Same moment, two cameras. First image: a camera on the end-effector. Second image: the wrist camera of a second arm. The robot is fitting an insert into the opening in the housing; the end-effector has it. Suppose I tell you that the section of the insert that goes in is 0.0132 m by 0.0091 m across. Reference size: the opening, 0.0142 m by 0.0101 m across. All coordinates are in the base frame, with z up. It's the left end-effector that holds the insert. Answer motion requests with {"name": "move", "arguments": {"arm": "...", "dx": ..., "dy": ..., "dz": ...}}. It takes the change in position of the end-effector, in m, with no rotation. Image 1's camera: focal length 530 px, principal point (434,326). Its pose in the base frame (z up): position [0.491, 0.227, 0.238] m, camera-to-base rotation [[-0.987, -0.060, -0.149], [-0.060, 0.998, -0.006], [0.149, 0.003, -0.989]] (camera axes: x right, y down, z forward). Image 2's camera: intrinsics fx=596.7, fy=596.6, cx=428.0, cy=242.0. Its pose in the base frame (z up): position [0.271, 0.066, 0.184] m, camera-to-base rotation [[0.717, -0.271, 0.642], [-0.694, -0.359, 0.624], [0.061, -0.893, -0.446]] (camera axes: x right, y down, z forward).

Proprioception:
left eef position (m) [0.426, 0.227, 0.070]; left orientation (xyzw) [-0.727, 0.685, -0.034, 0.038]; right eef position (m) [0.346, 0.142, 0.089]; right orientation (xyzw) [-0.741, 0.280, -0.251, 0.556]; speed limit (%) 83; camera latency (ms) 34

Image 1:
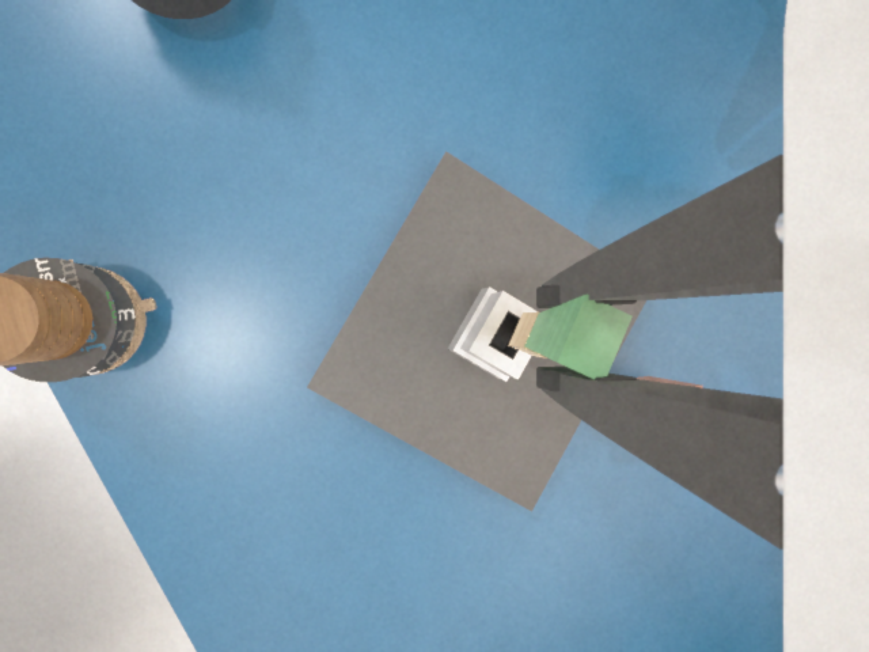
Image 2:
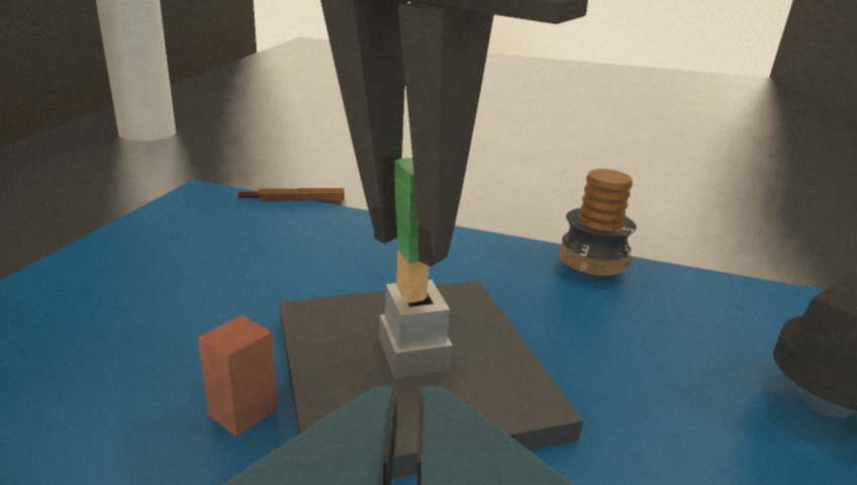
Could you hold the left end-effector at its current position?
{"name": "move", "arguments": {"arm": "left", "dx": 0.000, "dy": 0.000, "dz": 0.000}}
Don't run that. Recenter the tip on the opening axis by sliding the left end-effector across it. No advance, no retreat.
{"name": "move", "arguments": {"arm": "left", "dx": 0.005, "dy": 0.001, "dz": 0.000}}
